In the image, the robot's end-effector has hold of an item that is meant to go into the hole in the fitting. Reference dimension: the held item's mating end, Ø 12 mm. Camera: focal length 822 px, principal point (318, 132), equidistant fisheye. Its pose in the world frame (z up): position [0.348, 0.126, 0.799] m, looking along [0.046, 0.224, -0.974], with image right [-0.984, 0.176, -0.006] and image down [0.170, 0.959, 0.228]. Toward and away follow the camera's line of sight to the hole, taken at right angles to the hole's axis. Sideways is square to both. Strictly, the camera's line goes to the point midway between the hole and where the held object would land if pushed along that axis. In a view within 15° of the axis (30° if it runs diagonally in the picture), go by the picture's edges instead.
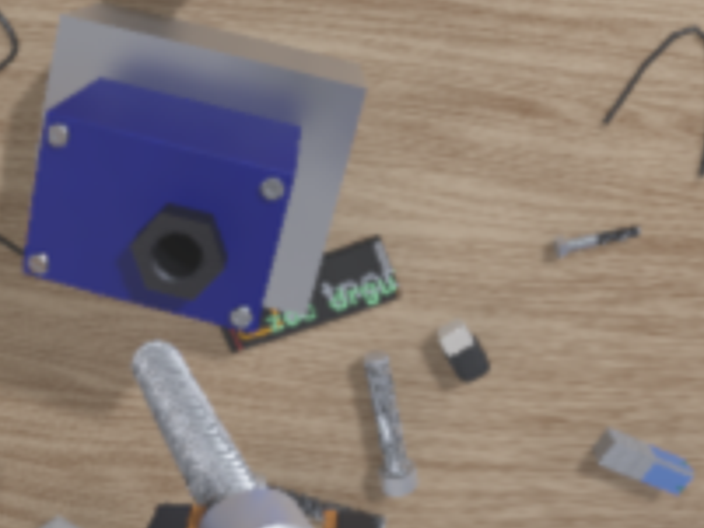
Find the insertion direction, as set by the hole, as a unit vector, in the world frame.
[0.00, 0.00, -1.00]
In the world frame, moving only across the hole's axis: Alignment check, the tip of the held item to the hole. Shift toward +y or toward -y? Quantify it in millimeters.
-y, 9 mm
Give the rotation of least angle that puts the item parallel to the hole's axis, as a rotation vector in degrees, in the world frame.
[4, 24, 0]
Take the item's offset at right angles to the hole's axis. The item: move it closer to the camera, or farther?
Closer
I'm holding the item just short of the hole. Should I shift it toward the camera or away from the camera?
I should shift it toward the camera.
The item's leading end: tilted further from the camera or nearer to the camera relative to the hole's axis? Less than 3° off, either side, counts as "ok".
Further
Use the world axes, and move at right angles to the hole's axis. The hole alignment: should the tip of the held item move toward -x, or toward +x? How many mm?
0 mm
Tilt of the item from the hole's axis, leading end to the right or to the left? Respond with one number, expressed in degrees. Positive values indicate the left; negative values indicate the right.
22
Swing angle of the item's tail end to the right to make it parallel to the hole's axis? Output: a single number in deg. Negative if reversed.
-22
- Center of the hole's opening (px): (177, 257)
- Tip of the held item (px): (155, 362)
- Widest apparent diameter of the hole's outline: 48 px
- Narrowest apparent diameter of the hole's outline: 43 px
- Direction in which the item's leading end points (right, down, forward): [-0.40, -0.20, 0.89]
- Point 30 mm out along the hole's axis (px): (156, 302)
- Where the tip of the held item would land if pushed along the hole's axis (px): (185, 285)
